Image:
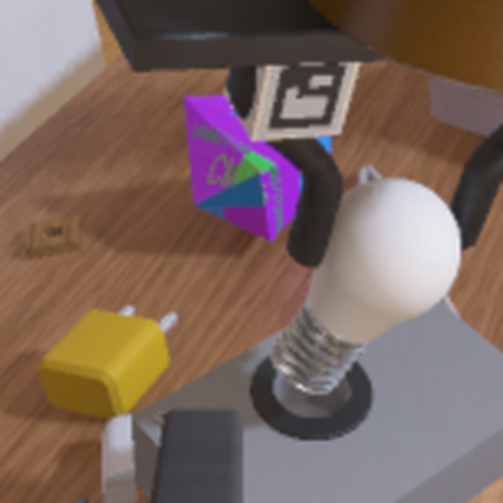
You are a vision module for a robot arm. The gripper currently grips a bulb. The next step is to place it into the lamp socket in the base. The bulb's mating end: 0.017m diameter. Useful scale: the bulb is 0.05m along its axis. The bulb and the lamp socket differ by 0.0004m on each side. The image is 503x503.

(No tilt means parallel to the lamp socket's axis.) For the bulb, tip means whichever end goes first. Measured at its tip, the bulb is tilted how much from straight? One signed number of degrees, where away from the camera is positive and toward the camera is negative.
-14°
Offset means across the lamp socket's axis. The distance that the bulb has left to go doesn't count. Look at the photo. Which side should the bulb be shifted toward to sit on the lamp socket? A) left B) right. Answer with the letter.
B
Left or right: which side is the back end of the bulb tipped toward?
Right
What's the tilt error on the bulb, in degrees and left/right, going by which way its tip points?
25° left
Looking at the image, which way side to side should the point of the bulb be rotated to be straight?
Right
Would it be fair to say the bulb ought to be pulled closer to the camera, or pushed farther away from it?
pushed
